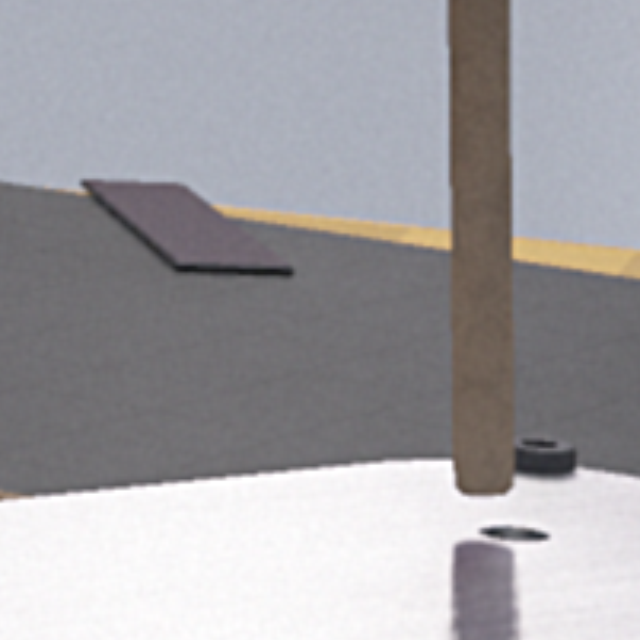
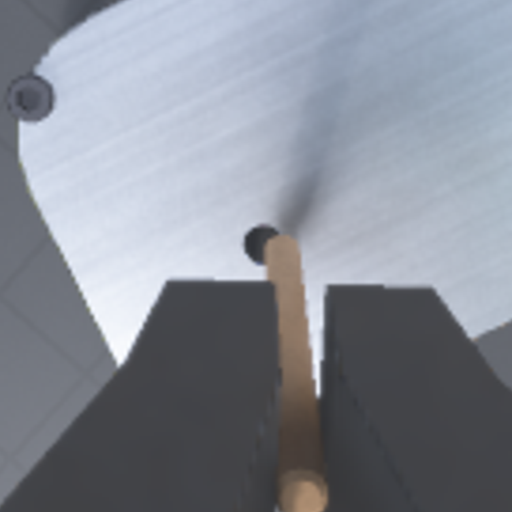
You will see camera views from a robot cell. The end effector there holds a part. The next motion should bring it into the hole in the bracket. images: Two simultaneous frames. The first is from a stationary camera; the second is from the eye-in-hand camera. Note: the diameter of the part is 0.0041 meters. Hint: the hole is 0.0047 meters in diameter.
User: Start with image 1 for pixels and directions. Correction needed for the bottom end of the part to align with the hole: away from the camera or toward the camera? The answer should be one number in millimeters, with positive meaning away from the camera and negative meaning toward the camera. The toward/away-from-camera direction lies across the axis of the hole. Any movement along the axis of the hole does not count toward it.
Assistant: +0.5

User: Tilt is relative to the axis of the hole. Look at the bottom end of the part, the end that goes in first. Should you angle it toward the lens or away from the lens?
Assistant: away

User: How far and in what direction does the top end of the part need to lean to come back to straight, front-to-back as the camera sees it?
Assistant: 8° toward the camera

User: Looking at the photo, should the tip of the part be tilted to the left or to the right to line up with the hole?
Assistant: To the left.
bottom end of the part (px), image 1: (484, 495)
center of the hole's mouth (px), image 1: (514, 533)
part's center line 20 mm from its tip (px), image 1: (480, 188)
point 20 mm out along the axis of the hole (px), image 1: (540, 232)
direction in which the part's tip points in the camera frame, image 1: [0.01, 1.00, 0.10]
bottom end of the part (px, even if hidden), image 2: (282, 250)
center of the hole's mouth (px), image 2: (263, 245)
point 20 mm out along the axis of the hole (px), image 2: (255, 277)
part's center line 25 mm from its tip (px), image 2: (288, 333)
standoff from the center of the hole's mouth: 2.5 mm
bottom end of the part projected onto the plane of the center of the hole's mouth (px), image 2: (282, 246)
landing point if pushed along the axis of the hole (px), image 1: (481, 532)
